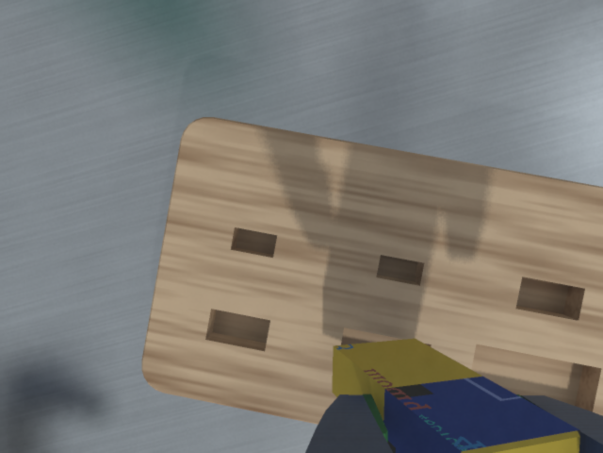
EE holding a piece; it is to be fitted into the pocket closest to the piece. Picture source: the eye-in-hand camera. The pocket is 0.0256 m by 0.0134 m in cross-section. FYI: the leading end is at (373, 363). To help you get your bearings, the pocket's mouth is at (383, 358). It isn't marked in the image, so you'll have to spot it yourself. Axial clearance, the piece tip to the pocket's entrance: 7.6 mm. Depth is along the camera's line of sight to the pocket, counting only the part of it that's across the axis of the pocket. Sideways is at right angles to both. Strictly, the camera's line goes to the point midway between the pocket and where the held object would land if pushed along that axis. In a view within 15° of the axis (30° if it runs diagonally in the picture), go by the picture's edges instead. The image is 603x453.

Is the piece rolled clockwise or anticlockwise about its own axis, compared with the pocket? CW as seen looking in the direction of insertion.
anticlockwise
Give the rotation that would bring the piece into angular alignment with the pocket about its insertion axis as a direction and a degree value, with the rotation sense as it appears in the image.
clockwise 10 deg
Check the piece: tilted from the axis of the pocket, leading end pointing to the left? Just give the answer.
yes
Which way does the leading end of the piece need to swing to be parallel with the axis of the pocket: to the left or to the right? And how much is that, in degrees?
18° right
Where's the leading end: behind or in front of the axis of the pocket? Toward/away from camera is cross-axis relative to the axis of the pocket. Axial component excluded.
in front
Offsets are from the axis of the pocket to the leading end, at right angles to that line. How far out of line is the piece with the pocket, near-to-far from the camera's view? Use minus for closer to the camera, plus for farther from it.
-2 mm
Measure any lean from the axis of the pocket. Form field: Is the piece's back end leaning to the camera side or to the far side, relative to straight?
The back end leans 12° to the far side.
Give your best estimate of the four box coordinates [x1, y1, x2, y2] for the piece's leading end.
[333, 340, 411, 388]
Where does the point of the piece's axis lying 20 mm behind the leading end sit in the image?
(411, 392)
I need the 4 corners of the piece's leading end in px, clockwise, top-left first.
(334, 347), (411, 340), (409, 378), (333, 388)
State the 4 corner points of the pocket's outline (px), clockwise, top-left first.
(344, 327), (431, 344), (422, 389), (335, 372)
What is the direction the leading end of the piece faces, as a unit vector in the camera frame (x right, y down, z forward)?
[-0.31, -0.09, 0.95]
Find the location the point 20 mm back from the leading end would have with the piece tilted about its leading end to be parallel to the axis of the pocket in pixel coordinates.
(382, 389)
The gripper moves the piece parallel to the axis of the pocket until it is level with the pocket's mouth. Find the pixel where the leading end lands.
(370, 355)
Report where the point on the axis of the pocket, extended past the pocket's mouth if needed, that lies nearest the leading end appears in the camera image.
(386, 366)
